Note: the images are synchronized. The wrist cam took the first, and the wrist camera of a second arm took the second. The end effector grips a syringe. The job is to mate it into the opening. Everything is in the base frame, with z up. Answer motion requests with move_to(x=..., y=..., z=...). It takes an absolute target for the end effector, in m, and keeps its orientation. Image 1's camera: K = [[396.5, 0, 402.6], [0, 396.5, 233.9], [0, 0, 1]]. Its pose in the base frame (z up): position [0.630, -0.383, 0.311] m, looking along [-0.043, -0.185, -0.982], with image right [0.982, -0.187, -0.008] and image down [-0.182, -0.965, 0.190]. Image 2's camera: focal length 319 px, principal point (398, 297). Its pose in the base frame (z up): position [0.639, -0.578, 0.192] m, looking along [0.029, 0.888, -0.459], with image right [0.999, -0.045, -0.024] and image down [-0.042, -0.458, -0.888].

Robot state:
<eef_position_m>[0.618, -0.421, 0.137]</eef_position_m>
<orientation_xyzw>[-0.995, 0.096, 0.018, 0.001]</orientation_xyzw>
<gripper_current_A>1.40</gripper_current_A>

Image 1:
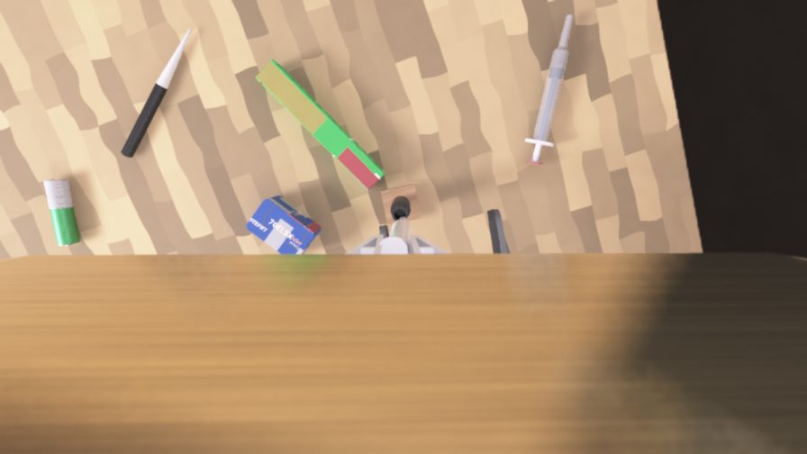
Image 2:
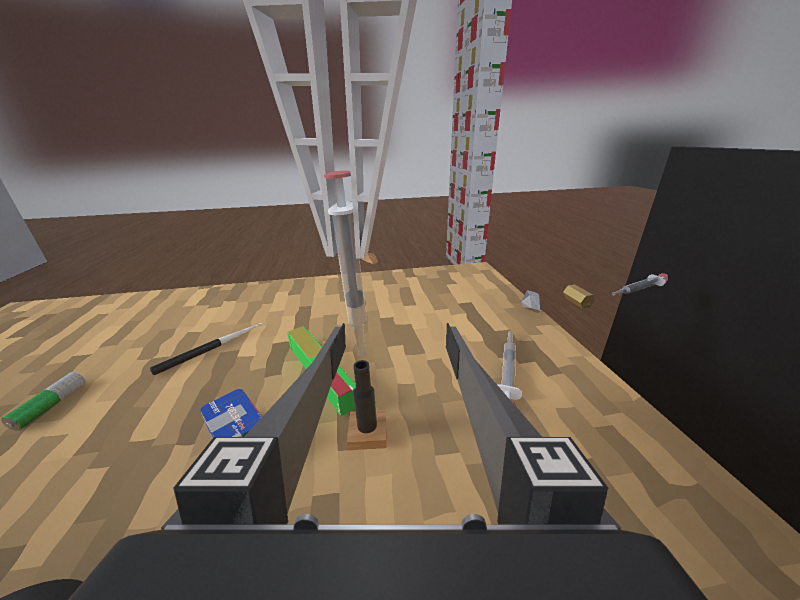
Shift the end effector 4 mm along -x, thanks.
move_to(x=0.614, y=-0.421, z=0.137)

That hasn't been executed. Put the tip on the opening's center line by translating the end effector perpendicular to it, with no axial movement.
move_to(x=0.616, y=-0.419, z=0.137)
